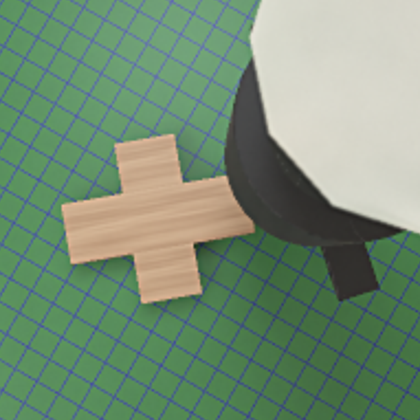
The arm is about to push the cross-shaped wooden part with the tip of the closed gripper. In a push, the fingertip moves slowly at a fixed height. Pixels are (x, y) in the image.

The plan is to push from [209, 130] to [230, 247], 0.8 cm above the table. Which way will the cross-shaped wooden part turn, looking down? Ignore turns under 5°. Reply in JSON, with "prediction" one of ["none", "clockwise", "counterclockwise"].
{"prediction": "clockwise"}
